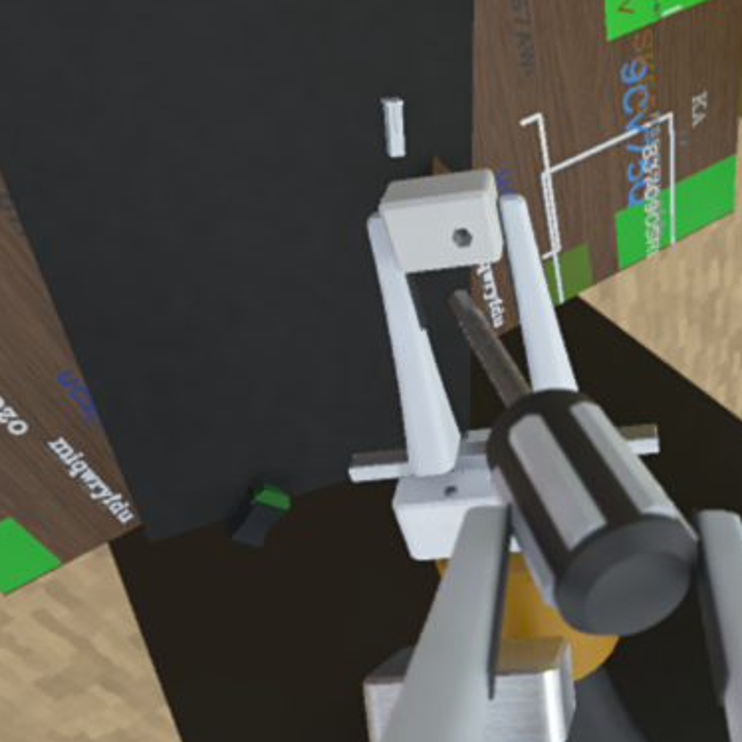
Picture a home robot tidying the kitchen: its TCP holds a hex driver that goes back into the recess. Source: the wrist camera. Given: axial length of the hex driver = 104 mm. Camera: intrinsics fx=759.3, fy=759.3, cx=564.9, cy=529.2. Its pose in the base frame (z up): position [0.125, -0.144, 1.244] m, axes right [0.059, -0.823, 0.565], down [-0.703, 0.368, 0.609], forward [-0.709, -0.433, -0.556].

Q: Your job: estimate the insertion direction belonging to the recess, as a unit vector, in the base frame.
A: [0.00, -0.58, -0.82]
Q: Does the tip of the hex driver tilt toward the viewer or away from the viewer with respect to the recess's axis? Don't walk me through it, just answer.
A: away
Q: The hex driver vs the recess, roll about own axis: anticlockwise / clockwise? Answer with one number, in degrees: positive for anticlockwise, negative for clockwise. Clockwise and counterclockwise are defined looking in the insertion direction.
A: -12
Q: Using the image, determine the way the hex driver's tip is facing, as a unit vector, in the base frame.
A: [-0.08, -0.25, -0.97]
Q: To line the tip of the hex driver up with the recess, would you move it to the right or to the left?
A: left
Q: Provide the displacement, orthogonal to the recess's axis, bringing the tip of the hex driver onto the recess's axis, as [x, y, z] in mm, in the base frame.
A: [1.4, 2.1, -1.5]
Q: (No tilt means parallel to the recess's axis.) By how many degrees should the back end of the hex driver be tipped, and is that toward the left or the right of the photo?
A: 19°, toward the left.
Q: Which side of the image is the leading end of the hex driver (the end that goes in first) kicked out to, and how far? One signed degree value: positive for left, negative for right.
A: 19°
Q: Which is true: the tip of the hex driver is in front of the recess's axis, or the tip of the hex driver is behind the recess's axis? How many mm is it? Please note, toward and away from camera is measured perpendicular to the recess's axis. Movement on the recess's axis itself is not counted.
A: 0.7 mm behind
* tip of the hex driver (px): (459, 300)
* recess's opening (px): (462, 238)
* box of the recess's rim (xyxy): [451, 228, 472, 247]
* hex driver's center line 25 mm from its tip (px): (488, 347)
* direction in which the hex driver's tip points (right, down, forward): [-0.35, -0.63, 0.70]
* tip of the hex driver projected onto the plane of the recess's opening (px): (471, 243)
